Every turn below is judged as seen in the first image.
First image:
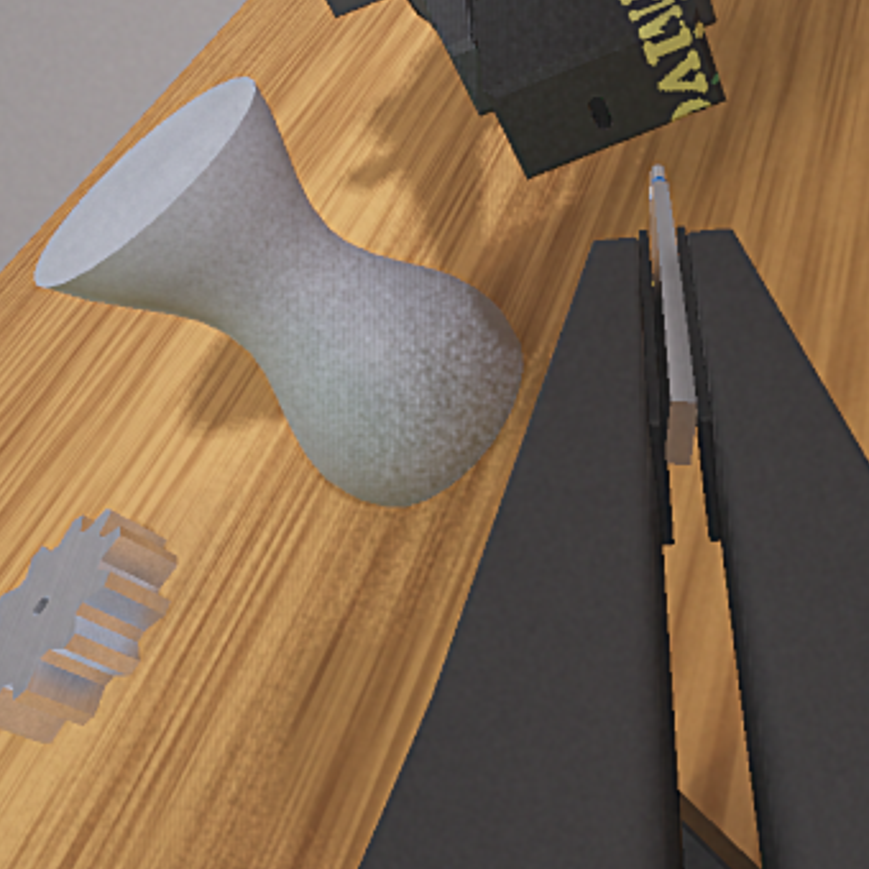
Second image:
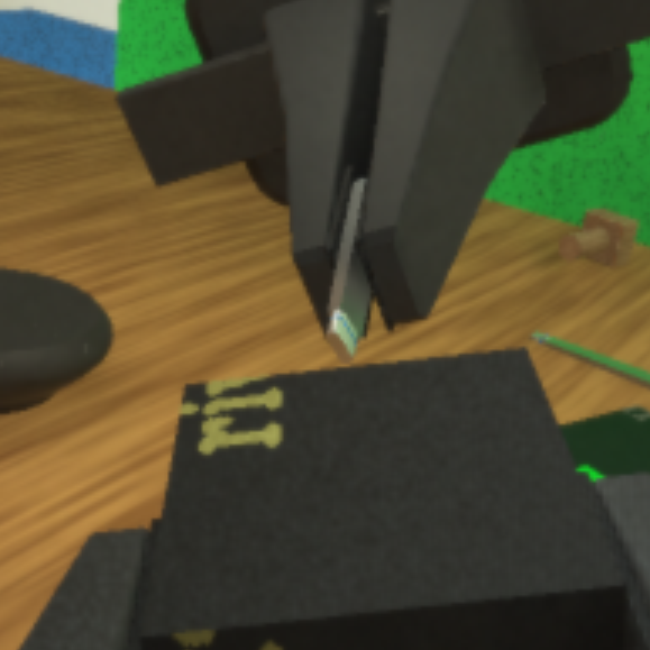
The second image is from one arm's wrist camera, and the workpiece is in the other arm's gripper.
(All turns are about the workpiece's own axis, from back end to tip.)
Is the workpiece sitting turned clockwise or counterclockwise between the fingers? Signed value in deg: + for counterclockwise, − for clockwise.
-9

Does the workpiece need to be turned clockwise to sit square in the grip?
No
